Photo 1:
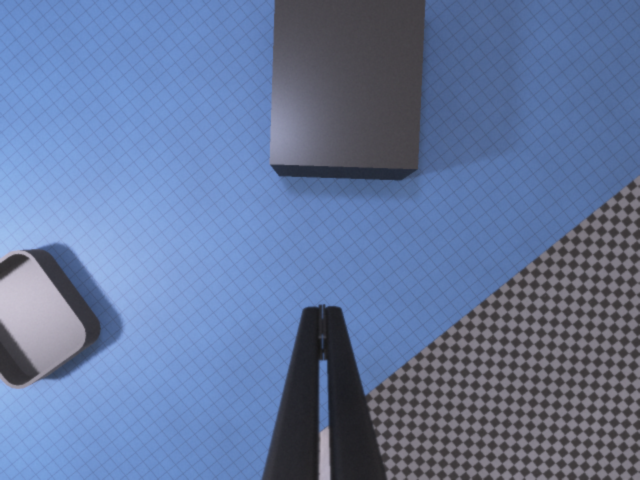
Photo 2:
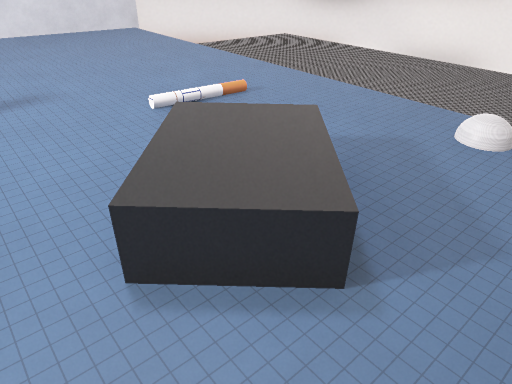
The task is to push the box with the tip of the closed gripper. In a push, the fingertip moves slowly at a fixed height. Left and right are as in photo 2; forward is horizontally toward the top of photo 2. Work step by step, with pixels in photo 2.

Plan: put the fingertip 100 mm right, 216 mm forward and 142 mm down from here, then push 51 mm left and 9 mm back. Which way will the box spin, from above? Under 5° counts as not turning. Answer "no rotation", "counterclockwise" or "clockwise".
Center of mass: (241, 175)
Path: (346, 136) to (283, 139)
Looking along the push, its line passes 31 mm right of the center of mass.
Pushing on the right turns it counterclockwise.
Answer: counterclockwise
